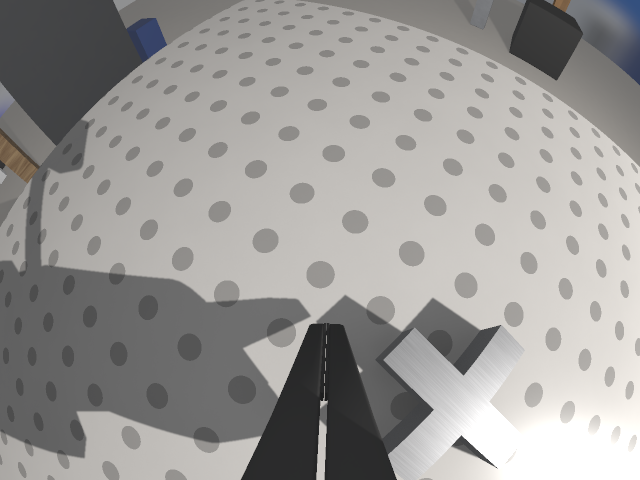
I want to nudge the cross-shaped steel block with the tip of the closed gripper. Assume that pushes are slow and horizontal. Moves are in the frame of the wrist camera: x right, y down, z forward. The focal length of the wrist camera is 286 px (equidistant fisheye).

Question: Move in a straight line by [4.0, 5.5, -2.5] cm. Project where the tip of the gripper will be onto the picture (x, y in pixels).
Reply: [423, 459]

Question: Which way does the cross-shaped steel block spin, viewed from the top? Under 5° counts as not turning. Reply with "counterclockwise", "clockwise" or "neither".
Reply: counterclockwise
